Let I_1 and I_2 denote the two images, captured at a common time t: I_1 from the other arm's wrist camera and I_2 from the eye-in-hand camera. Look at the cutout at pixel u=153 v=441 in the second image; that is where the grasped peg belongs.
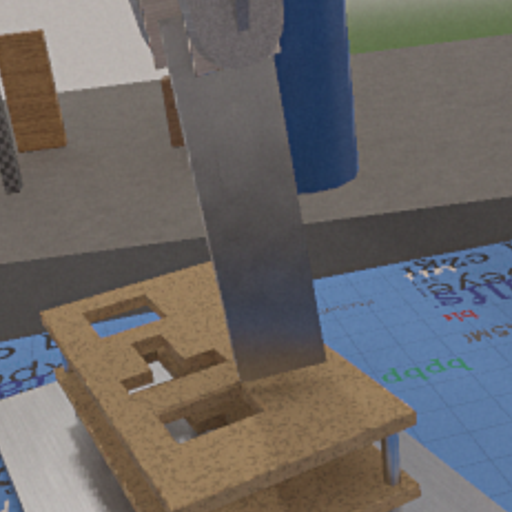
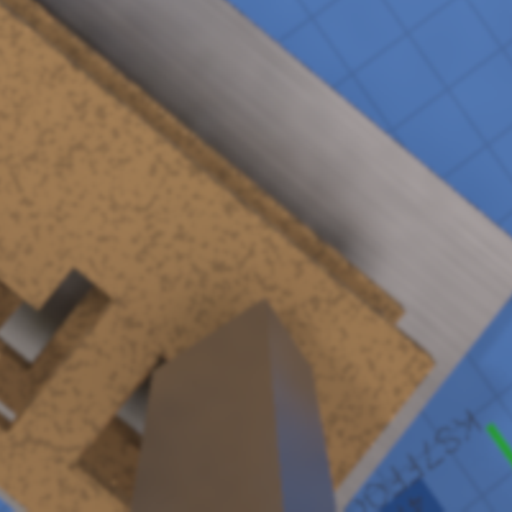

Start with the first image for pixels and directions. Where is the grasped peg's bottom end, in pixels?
(279,359)

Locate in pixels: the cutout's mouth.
(210,411)

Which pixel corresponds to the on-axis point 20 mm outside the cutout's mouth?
(199,348)

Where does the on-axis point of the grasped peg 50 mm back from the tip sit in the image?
(245,195)

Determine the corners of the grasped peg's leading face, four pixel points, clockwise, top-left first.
(233,357), (314,337), (327,361), (241,383)

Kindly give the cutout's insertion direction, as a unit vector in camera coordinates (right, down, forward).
[0.11, 0.91, 0.40]

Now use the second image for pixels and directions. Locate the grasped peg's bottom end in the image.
(232,369)

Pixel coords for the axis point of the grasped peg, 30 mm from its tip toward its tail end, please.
(233,471)

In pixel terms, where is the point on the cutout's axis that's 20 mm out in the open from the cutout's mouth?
(150,507)

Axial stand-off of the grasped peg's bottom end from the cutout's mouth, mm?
8.4 mm

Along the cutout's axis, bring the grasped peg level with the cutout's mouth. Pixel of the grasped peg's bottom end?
(230,348)

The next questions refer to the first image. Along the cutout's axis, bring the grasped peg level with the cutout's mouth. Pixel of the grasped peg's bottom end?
(282,385)

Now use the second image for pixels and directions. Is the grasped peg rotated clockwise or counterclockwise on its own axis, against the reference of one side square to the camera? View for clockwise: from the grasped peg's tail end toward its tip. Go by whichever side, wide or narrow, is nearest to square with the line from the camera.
counterclockwise

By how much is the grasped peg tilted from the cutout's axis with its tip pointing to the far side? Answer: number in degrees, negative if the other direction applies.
-1

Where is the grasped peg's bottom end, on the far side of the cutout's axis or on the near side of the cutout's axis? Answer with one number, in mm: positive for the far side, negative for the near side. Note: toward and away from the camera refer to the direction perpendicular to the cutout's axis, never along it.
-16.7

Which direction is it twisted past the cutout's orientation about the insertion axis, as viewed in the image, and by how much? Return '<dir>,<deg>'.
clockwise,17

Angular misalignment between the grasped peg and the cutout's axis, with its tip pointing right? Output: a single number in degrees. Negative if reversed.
3

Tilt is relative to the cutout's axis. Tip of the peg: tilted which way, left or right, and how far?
3° to the right

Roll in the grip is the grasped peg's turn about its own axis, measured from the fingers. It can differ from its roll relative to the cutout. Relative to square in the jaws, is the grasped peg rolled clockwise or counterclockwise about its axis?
clockwise
